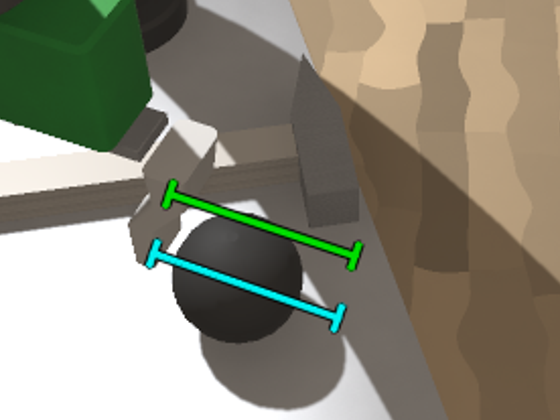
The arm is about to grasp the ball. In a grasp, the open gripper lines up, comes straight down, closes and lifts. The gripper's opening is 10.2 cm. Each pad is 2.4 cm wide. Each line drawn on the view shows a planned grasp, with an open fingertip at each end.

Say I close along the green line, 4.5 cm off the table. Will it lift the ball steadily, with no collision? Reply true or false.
false
